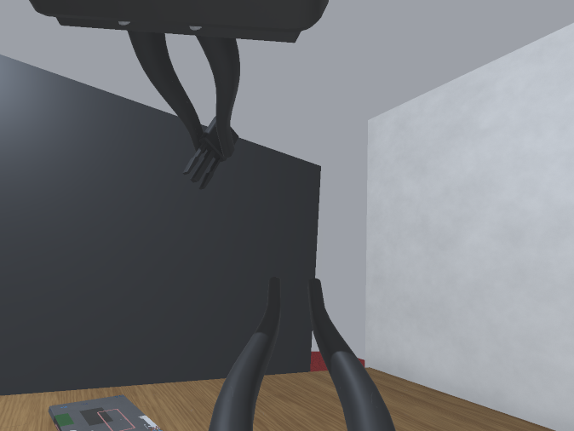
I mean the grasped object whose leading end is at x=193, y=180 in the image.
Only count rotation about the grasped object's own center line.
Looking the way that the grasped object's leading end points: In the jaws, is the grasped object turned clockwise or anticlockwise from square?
Clockwise
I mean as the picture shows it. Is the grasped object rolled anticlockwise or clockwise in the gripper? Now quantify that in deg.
Anticlockwise, 31°
